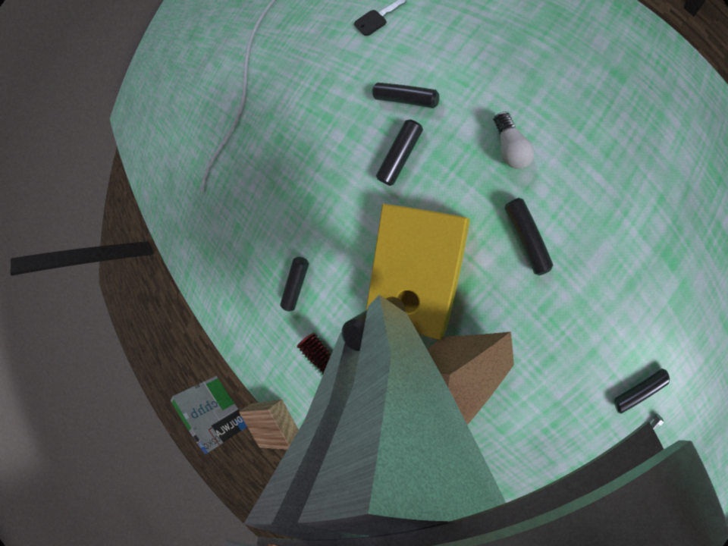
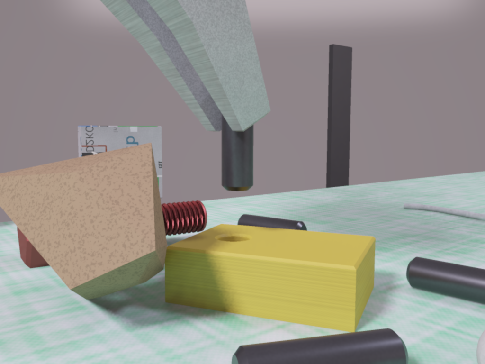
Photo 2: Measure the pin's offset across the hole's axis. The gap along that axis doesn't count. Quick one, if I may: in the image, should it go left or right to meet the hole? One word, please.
left
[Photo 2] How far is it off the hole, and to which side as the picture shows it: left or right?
1.6 mm to the right
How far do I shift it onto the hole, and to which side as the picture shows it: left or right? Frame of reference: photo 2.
1.6 mm to the left
